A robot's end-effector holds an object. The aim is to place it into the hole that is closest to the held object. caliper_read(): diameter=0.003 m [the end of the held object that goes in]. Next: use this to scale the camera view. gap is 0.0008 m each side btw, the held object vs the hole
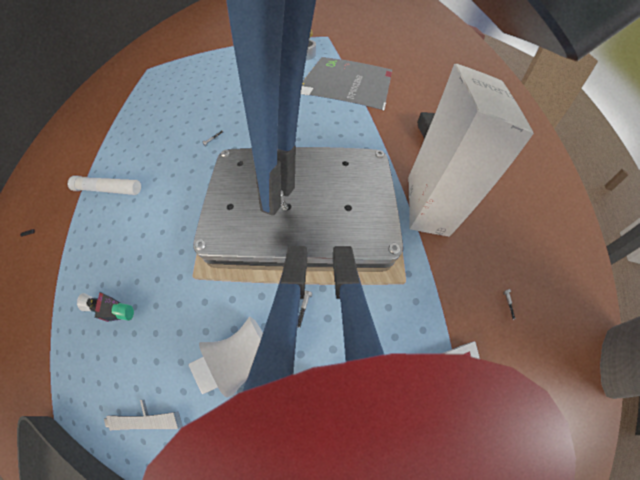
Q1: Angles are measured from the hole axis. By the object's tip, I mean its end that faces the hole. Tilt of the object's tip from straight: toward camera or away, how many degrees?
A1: Away, 12.6°
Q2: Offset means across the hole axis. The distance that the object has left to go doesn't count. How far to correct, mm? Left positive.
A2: -1 mm
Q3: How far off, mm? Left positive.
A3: 1 mm
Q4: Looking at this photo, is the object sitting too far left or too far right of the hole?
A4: It's sitting too far left.
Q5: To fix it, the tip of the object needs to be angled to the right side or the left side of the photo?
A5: It needs to be angled to the left side.
